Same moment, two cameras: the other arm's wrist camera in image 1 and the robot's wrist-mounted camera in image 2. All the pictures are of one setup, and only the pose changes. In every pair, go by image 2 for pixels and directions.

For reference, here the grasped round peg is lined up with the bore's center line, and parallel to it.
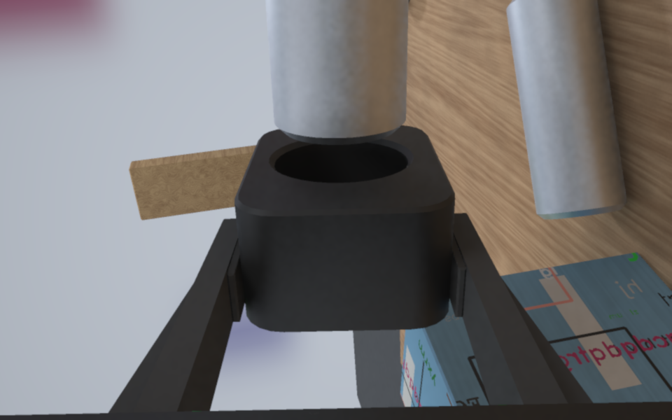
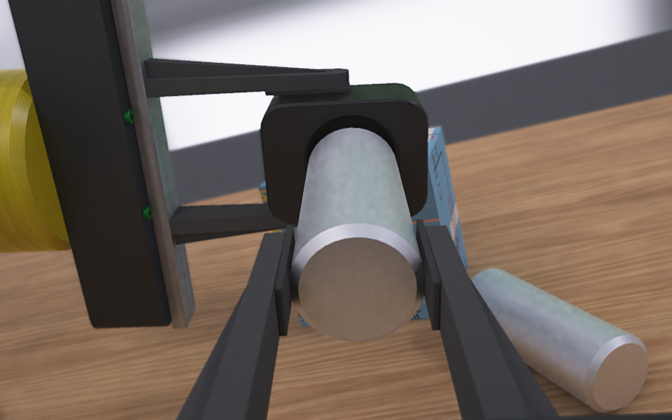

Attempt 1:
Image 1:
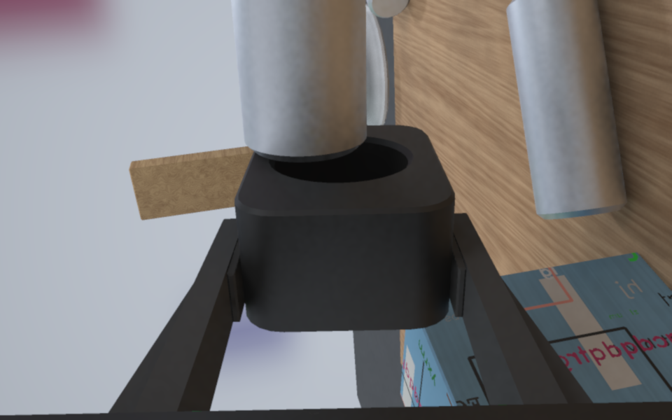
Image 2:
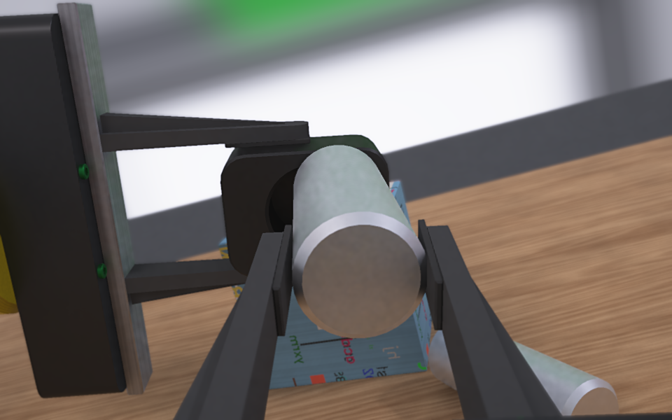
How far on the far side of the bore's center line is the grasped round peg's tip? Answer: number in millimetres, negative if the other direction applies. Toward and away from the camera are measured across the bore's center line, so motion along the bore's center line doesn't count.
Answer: -7.0
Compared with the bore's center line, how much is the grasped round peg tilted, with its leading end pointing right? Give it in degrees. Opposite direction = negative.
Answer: 0
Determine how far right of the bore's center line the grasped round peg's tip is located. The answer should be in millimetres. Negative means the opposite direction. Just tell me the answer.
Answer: 8.7
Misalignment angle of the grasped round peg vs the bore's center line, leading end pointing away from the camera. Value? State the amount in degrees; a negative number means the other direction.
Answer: 0
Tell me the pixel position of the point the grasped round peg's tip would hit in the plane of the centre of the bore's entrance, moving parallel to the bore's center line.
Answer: (337, 187)

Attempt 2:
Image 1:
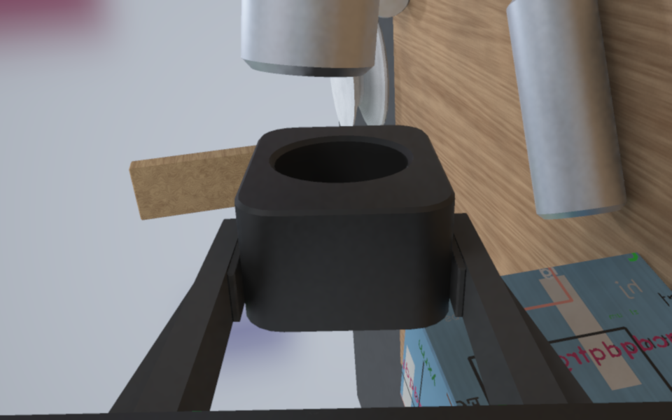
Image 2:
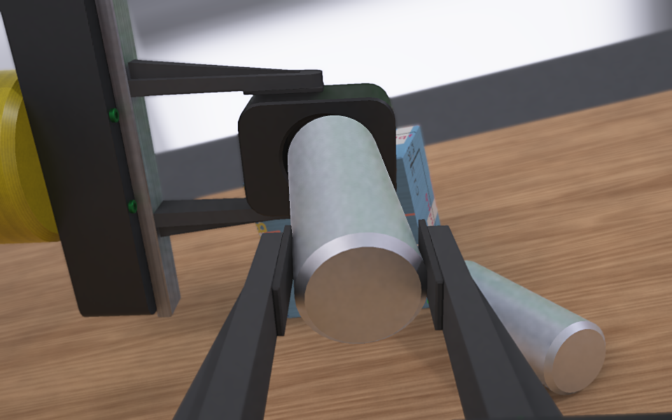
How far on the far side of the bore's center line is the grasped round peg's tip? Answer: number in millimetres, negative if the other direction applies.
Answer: -6.8
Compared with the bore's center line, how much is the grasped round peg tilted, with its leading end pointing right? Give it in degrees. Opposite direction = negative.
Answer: -6
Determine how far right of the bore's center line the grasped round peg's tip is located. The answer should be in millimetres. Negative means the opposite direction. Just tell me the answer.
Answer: 2.5
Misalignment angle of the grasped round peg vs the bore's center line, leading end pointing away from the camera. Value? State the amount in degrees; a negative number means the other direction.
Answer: -4
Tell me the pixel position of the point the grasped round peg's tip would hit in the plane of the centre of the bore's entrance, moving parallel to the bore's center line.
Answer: (333, 139)

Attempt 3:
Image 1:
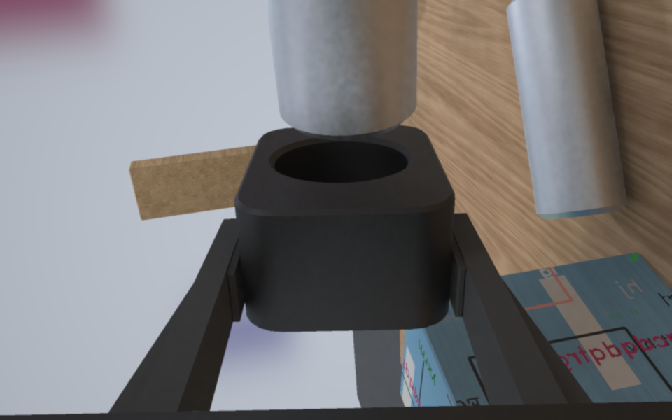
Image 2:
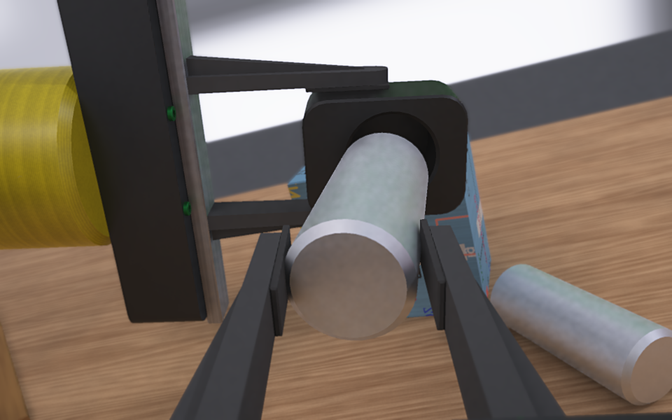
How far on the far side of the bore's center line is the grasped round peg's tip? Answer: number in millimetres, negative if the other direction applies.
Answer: 1.1
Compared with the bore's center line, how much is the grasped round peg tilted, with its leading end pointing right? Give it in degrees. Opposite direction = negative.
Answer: 9
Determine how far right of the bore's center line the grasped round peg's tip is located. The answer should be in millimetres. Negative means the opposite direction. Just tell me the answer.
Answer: -3.7
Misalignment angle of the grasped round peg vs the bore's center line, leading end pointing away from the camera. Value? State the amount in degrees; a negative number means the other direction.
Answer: 4
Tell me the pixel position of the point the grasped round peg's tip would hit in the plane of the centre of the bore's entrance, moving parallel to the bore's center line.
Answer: (381, 164)

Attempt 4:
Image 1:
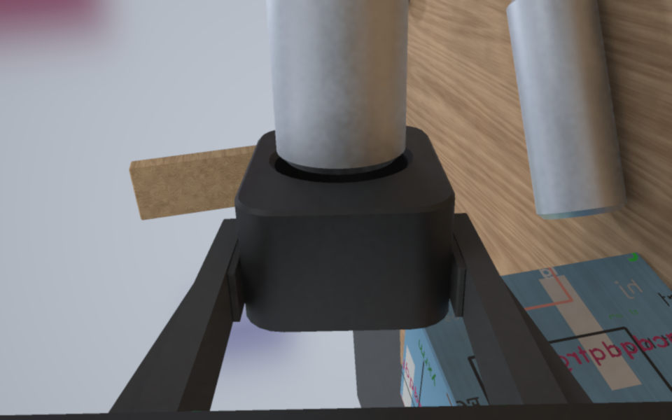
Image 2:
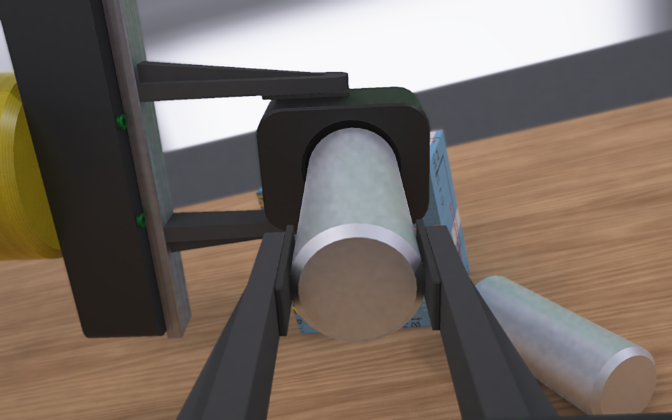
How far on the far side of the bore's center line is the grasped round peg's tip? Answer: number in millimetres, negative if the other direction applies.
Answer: 0.0
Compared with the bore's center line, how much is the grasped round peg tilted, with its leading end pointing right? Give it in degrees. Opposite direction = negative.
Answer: 0
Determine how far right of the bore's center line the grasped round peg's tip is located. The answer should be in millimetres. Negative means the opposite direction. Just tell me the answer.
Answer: 0.4
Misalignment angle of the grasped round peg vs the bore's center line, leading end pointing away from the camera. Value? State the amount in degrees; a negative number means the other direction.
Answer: 0
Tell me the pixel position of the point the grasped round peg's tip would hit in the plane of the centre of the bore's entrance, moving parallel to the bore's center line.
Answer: (352, 169)
